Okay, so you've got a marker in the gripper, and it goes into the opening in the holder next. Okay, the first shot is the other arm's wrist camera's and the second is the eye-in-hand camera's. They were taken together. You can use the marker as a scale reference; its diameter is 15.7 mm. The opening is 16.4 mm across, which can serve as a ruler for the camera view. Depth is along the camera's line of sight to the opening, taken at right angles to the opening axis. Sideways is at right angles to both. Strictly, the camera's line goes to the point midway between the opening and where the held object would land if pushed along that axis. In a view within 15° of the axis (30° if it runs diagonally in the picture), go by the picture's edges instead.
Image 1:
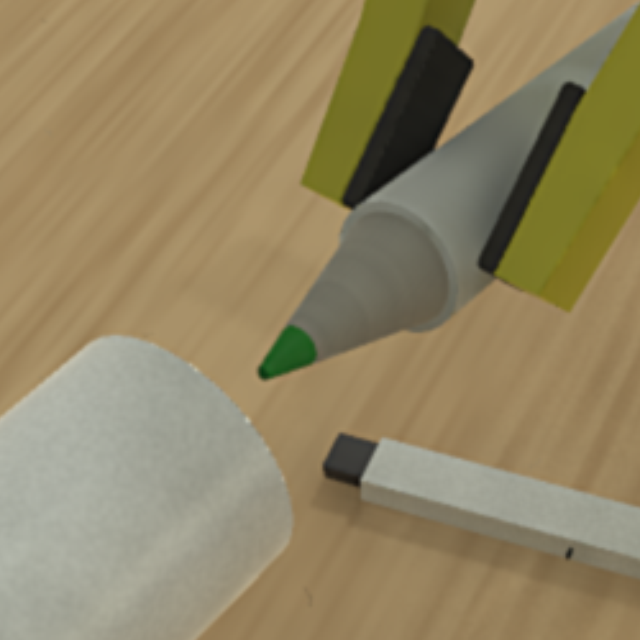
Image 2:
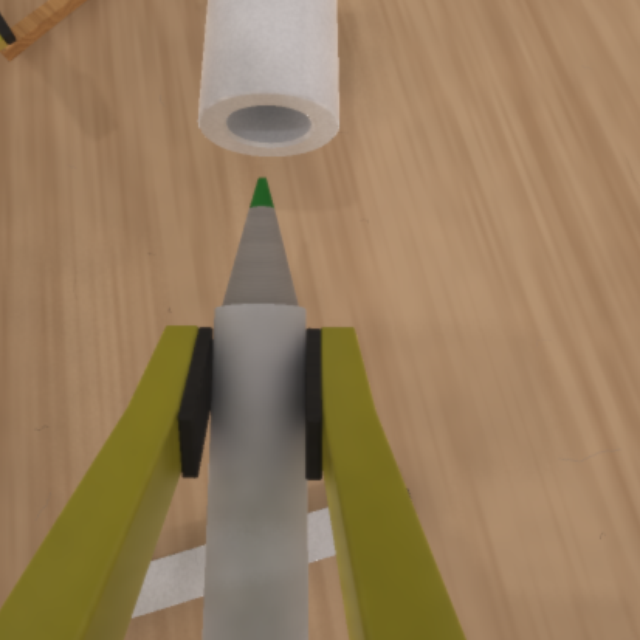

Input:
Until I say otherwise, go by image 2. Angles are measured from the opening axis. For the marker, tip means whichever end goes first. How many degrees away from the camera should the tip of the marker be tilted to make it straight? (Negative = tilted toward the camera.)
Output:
7°
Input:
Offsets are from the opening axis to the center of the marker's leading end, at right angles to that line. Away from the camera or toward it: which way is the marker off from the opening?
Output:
toward
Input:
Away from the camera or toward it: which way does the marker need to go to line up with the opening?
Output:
away
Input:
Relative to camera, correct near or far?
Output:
Far
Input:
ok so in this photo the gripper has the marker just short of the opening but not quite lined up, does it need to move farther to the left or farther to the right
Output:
farther to the right
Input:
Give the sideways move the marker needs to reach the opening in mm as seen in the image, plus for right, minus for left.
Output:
+1 mm
